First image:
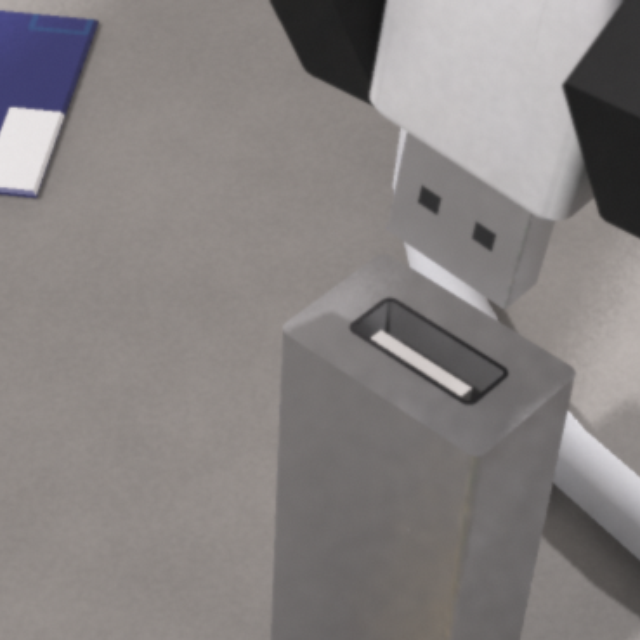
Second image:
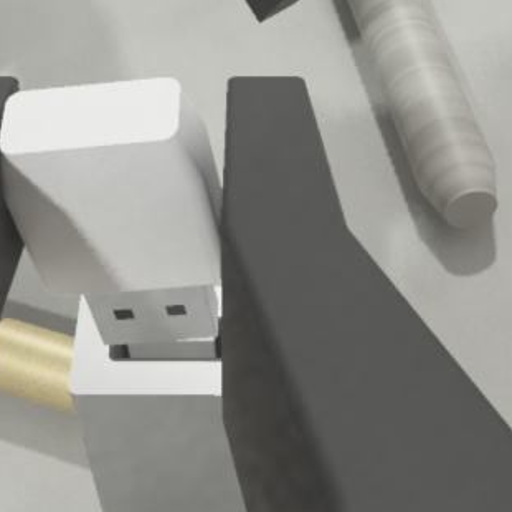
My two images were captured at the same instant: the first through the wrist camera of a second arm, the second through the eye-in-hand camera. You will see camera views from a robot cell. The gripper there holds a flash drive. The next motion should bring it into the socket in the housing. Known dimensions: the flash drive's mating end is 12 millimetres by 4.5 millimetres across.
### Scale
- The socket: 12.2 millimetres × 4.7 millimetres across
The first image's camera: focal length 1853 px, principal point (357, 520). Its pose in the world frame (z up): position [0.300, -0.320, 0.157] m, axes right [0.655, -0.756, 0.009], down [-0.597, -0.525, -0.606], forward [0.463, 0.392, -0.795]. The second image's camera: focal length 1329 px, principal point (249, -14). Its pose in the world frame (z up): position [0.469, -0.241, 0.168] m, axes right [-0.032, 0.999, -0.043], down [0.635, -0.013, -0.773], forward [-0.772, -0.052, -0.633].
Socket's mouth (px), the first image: (428, 350)
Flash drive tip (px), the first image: (461, 257)
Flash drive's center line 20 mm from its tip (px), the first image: (511, 54)
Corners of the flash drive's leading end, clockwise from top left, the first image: (384, 231), (419, 204), (538, 283), (504, 312)
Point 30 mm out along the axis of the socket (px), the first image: (466, 36)
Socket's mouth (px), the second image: (169, 338)
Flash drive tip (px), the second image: (161, 323)
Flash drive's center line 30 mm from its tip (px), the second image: (98, 139)
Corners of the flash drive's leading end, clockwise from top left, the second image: (106, 309), (219, 300), (218, 338), (103, 347)
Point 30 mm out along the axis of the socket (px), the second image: (141, 166)
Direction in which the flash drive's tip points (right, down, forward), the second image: [0.14, 0.71, 0.69]
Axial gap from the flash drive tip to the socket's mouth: 8.0 mm
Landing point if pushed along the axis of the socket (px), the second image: (168, 363)
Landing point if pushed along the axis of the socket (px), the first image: (451, 330)
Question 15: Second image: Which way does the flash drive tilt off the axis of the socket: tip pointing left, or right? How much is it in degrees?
Right, 5.4°
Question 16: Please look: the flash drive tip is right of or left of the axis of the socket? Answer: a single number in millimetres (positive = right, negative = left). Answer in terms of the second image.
-0.6
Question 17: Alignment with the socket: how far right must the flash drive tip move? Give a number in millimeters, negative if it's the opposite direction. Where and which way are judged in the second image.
0.6
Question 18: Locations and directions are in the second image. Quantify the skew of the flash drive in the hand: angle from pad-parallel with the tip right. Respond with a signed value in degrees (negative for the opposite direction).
8.1
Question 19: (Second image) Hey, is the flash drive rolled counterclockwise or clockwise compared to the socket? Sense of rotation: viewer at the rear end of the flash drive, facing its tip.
Counterclockwise
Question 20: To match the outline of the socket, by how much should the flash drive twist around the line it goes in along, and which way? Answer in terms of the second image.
Clockwise, 1.6°.
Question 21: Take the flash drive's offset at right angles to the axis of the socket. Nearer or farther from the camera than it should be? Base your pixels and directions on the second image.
nearer
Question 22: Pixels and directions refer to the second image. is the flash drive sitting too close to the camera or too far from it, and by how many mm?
too close to the camera, 3.0 mm
